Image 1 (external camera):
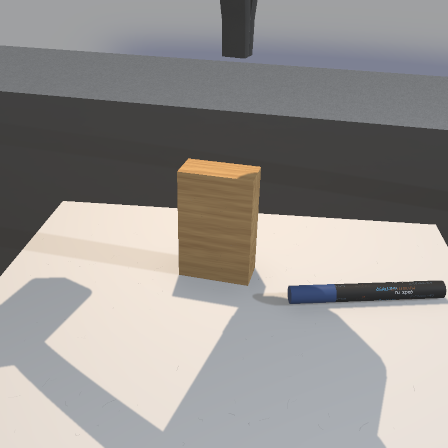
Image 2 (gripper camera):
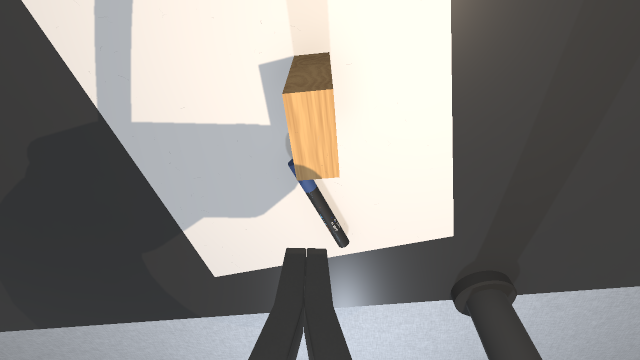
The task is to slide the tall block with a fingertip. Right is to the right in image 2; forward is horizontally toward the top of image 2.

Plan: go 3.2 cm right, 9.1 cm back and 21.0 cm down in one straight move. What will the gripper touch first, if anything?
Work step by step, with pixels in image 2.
Path of the gripper's tip: [306, 262] to [342, 174]
Height above the table: 20.3 cm to -0.7 cm
After 20.4 cm, the body of the gripper hits the tall block at [333, 97].
Answer: The tall block
